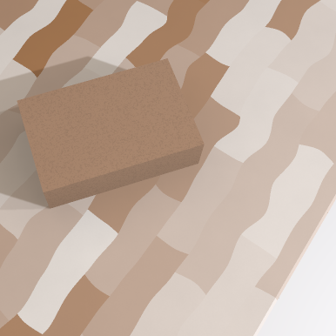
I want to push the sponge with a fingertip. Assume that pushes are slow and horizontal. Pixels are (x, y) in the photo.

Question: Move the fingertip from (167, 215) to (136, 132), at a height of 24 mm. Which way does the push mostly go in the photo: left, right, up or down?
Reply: up

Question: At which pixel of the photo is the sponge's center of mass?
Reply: (109, 132)

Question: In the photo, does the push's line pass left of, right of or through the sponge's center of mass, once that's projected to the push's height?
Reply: Right of it

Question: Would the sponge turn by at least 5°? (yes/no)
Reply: yes
